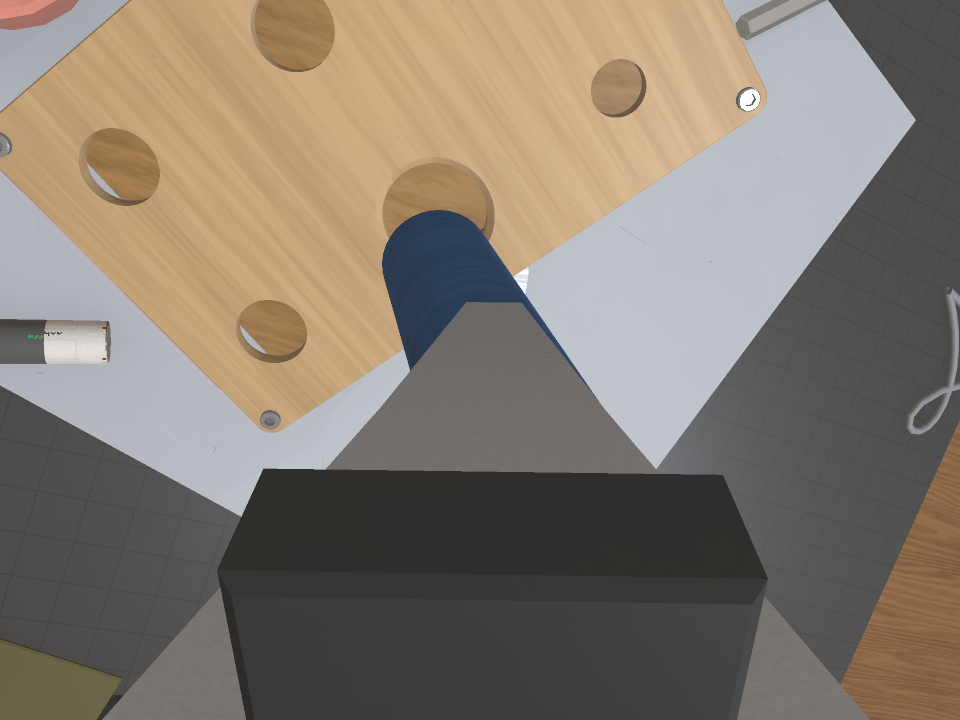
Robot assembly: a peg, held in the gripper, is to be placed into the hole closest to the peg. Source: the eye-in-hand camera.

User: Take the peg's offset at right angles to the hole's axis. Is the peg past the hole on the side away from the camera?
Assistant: Yes
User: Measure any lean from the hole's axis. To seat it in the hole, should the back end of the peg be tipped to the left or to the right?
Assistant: left
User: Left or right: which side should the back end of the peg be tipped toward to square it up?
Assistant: Left
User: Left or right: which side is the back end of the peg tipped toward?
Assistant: Right
